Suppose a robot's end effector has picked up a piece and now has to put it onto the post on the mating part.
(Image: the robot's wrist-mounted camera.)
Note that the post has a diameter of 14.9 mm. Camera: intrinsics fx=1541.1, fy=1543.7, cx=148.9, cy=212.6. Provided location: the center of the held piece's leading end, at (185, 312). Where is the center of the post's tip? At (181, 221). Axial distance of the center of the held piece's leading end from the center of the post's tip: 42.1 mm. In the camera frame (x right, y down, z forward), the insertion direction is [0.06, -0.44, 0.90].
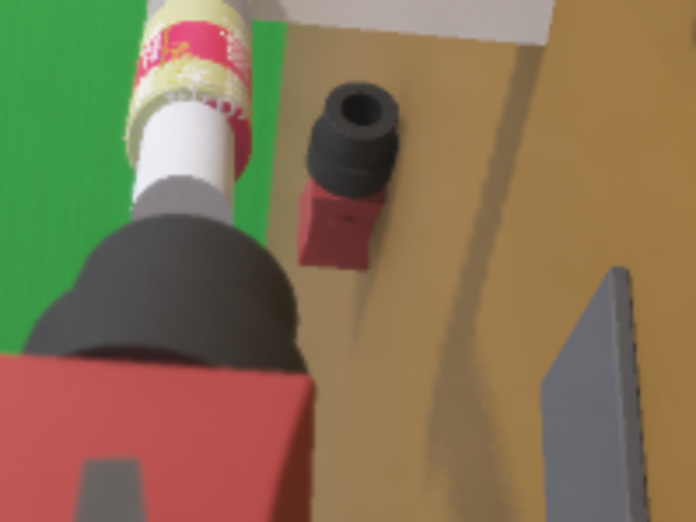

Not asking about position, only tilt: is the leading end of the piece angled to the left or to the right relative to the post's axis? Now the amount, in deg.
5.3° right

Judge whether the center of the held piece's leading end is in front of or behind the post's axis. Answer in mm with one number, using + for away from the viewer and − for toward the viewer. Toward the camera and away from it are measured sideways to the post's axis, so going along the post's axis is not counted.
-9.2

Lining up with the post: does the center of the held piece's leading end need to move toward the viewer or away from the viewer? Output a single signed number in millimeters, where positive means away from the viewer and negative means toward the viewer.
9.2

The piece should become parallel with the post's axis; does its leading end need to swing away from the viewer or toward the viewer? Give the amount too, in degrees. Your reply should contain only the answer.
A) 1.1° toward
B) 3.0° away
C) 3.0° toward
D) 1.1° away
B

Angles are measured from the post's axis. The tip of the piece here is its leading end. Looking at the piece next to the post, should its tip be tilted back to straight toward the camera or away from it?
Its tip should be tilted back away from the camera.

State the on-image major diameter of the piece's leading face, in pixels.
226

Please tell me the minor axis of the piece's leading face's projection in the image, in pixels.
189

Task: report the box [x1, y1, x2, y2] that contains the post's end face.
[130, 174, 232, 266]

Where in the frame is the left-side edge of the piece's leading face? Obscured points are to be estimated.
(74, 297)

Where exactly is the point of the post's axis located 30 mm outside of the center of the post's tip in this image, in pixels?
(171, 326)

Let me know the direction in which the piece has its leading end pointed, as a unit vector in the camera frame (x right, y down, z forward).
[0.15, -0.48, 0.87]

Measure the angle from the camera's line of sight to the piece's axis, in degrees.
33.2

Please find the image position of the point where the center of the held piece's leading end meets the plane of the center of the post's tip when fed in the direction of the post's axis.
(196, 164)
